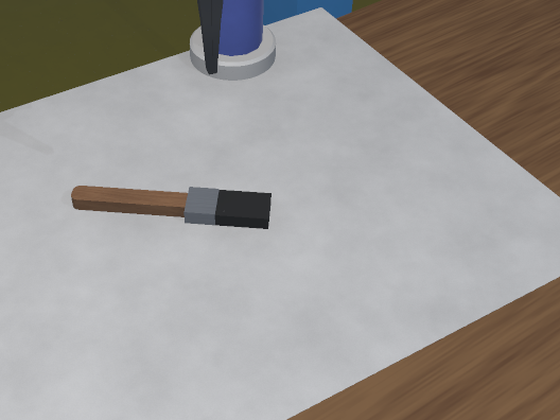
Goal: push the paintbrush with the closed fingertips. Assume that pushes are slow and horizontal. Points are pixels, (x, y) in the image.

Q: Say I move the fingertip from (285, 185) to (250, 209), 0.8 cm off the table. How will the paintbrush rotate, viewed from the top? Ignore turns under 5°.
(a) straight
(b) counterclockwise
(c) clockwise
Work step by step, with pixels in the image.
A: In the image, it goes mostly left.
The center of mass is at (182, 204).
The push's line passes below the center of mass.
Pushing left, below the center of mass, turns it clockwise.
Answer: c
